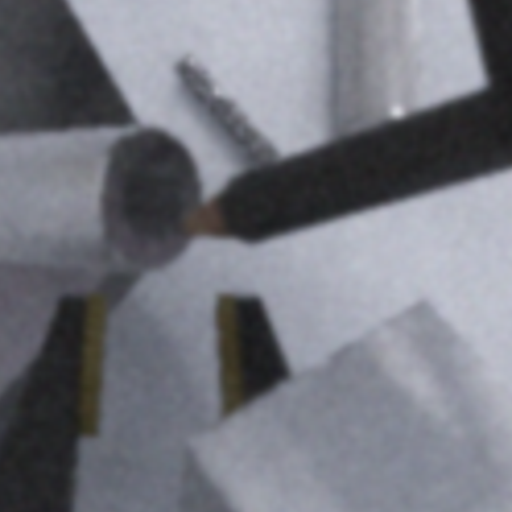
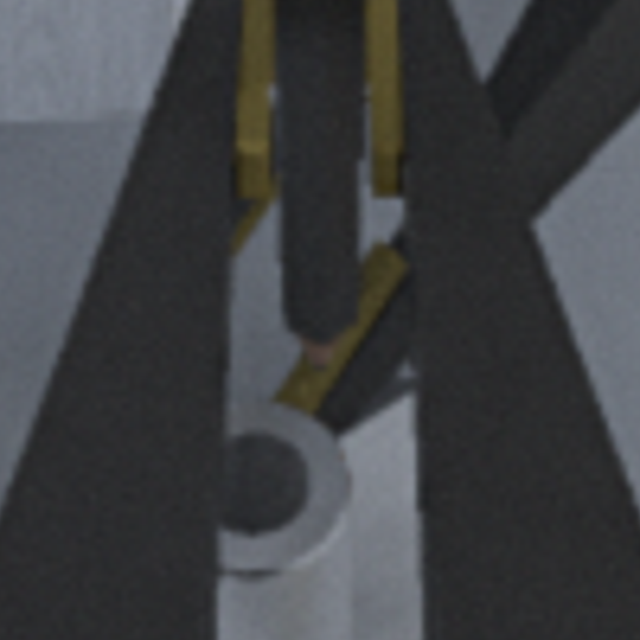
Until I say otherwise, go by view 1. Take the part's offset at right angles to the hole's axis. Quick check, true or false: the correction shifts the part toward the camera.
False
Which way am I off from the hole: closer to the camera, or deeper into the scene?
Closer to the camera.
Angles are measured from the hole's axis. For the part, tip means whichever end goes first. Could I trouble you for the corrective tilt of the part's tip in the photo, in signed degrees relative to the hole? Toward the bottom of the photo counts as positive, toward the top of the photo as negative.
-13°
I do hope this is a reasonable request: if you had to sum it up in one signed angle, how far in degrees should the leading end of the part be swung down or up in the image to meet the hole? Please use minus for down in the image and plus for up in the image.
+13°
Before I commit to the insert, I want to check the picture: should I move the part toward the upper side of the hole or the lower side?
Move it toward the upper side in the picture.
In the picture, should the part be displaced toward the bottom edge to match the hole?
No
